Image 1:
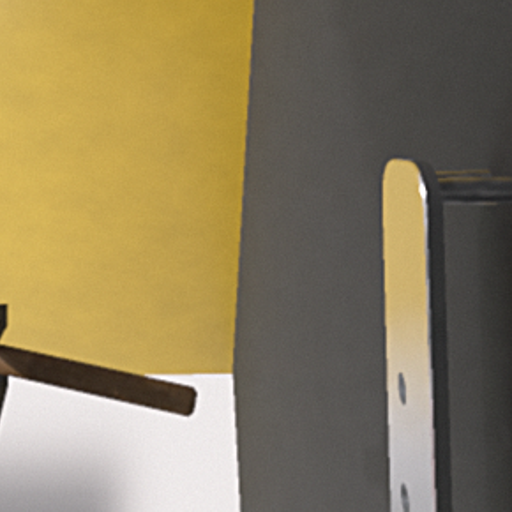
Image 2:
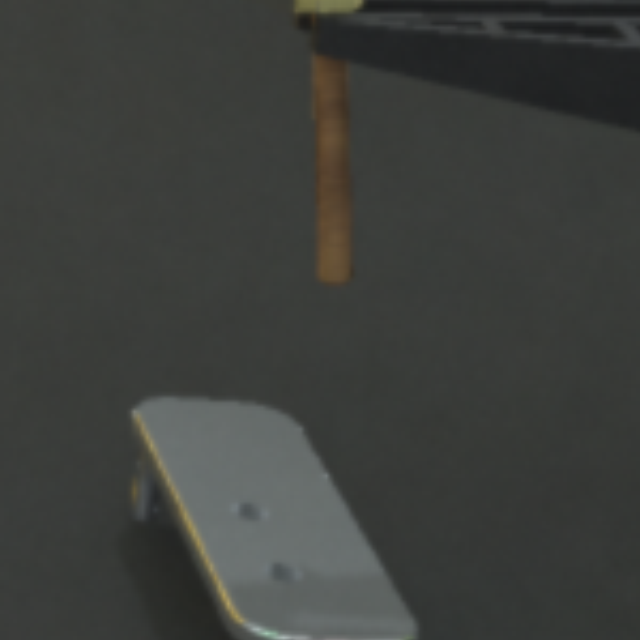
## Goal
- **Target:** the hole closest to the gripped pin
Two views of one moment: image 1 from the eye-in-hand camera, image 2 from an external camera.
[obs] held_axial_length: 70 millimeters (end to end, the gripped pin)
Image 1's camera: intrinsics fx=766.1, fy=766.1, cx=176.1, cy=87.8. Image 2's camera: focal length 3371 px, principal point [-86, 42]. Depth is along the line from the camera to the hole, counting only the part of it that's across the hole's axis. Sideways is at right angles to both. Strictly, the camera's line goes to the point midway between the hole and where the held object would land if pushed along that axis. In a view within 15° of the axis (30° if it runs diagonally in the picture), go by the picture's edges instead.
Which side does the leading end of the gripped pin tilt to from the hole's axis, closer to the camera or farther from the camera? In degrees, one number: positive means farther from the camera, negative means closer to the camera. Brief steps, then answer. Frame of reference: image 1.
If it were straight, the gripped pin would be seen about 90° from end-on
It's seen about 95° from end-on
Its back end leans 95 - 90 = 5° farther from the camera, so its leading end points closer to the camera
=> -5

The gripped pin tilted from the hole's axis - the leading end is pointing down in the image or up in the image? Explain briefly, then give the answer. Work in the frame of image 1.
Leading end at [195, 402]
30 mm back along its center line: [52, 370]
If it were straight, that would be at [44, 404]
The difference has a component of 33.7 px up in the image
At about 5.33 px/mm, that's 33.7 / 5.33 = 6.3 mm
Its back end leans asin(6.3 / 30) = 12° that way, so its leading end points down in the image
=> down

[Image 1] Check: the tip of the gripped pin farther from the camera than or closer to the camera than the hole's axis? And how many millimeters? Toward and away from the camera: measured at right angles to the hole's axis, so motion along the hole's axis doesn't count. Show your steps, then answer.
Image 1: leading end at [195, 402], hole at [402, 388]
Image 2: leading end at [336, 282], hole at [249, 511]
Let g be the gap along the axis, d the offset away from image 1's camera, and s the offset downward in image 1
s ≈ 2.4 mm
In image 1 it looks 39.7 mm out along the axis: 0.97 g + 0.24 d = 39.7
In image 2 it looks 7.3 mm across the axis (right is positive): -0.8 d + 0.6 s = 7.3
Solving: g = 42.7 mm, d = -7.3 mm
=> closer, 7.3 mm
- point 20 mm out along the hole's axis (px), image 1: [305, 389]
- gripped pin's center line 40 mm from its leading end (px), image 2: [330, 47]
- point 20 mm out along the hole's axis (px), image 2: [269, 404]
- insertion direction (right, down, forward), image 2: [-0.13, 0.95, 0.29]
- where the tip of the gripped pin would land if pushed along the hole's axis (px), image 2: [293, 513]
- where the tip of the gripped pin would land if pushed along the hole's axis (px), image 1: [412, 401]

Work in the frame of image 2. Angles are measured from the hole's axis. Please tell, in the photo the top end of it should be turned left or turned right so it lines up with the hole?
right
